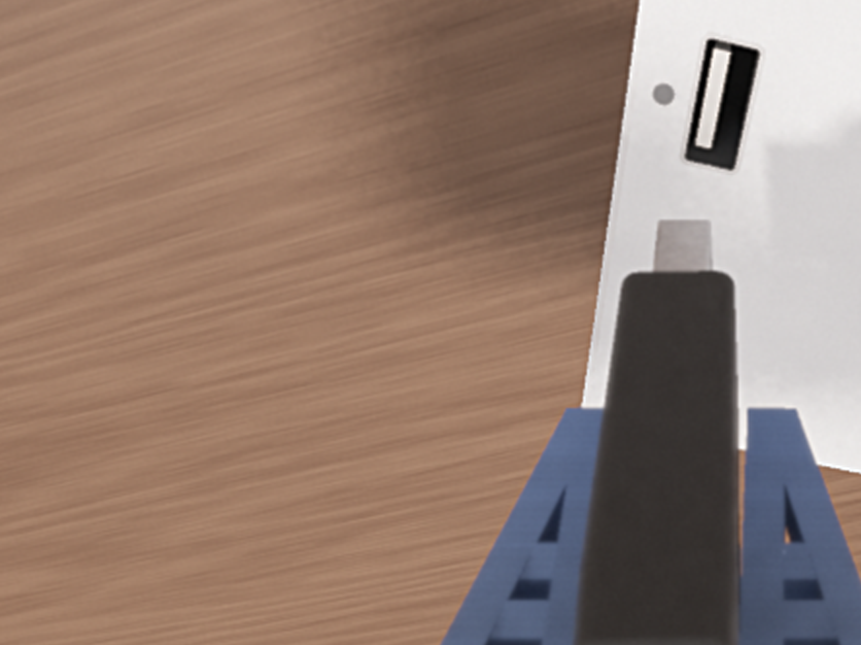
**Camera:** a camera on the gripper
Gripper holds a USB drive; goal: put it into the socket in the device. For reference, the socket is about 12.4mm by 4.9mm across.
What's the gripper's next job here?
Tilt the USB drive's back end 4° to the left and 7° away from the viewer, pivoting on its tip. Roll it 13° clockwise, as seen from its back end. Shift the USB drive 9 mm toward the viewer. Then guide it straight in.
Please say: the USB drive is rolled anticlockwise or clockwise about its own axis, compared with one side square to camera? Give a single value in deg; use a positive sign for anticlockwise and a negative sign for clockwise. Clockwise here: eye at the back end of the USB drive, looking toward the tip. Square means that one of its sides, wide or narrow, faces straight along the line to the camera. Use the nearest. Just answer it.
6
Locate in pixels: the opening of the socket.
x=721, y=106
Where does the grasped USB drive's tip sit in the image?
x=687, y=281
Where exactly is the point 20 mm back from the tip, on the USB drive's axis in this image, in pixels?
x=679, y=417
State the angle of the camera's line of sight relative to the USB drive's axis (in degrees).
30°
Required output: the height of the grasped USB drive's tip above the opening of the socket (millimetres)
15 mm
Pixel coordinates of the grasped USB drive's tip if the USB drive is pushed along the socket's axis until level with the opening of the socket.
x=705, y=190
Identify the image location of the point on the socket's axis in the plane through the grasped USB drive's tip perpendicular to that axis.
x=704, y=194
